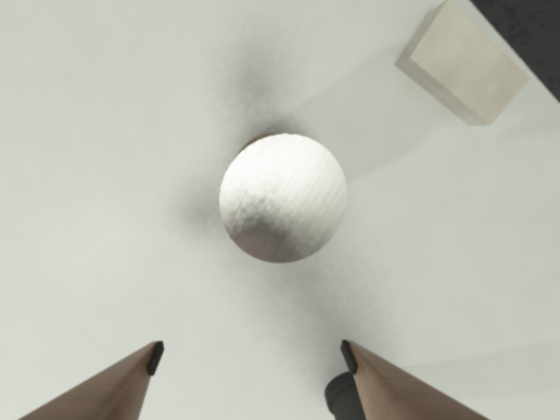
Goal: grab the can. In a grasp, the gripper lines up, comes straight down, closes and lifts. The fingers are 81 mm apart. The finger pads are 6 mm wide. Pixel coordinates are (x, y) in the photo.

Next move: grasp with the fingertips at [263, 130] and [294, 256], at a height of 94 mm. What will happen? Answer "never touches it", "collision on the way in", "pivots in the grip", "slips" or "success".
success
